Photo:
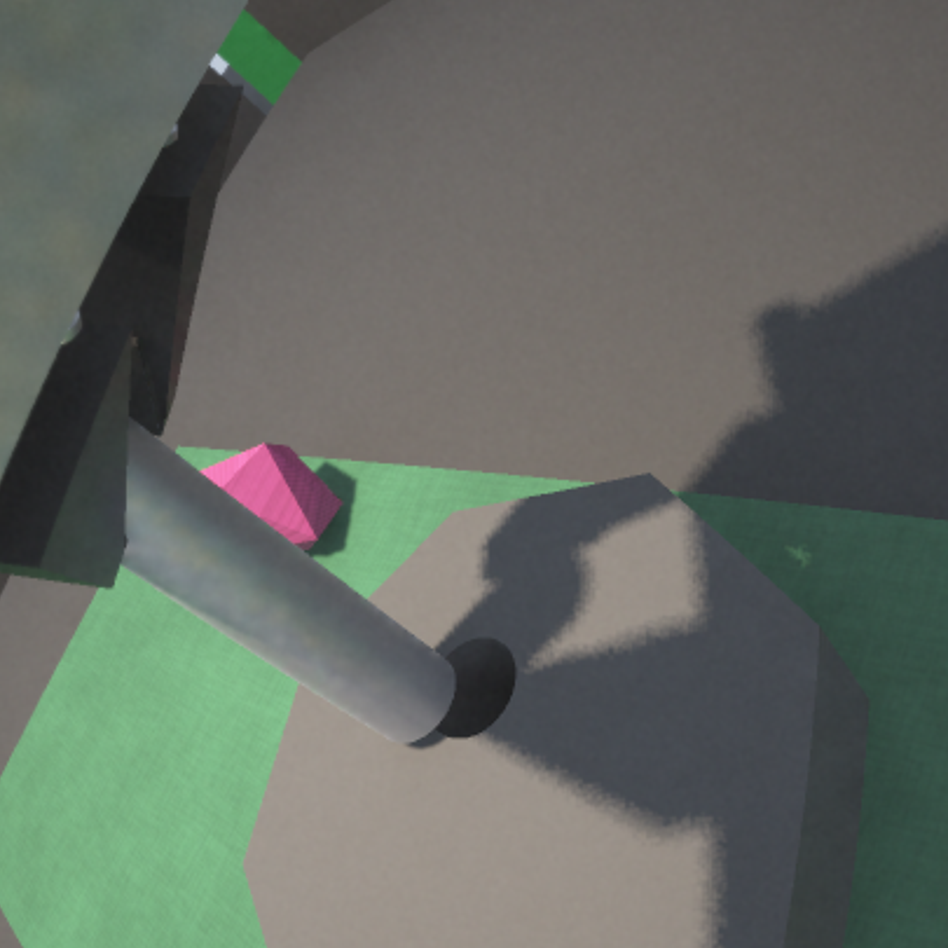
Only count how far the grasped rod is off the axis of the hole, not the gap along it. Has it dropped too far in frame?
Yes
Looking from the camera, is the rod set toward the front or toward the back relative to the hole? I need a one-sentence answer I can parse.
It is set toward the back.
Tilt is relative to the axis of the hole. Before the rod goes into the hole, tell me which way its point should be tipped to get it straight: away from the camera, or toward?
Away
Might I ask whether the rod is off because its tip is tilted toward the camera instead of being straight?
Yes
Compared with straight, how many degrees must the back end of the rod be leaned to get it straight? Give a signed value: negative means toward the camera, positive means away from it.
-3°
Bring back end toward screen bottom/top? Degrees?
Toward screen bottom, 4°
